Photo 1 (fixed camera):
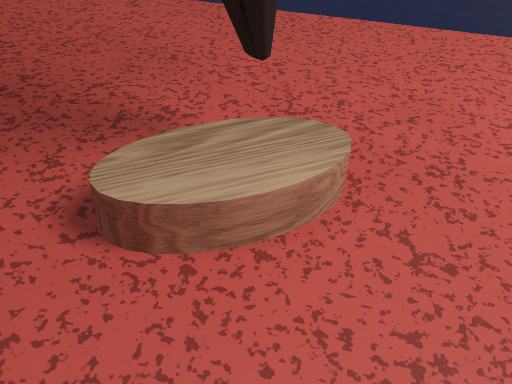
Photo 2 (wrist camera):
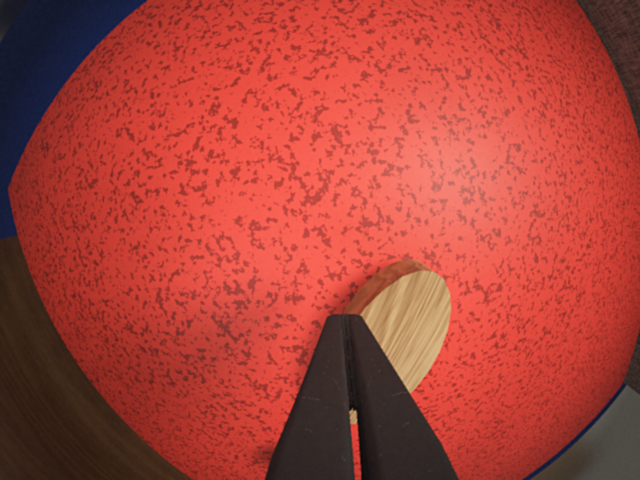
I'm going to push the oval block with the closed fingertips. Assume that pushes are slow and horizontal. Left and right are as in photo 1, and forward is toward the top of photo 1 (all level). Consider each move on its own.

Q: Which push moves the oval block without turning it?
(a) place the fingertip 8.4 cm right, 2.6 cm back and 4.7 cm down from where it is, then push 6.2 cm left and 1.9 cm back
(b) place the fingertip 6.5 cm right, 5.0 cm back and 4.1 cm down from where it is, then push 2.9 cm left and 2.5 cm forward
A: (a)

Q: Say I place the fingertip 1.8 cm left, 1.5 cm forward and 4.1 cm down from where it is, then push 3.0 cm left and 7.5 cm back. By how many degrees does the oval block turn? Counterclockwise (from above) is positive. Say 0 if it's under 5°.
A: 26

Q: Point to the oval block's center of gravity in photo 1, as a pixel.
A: [230, 177]
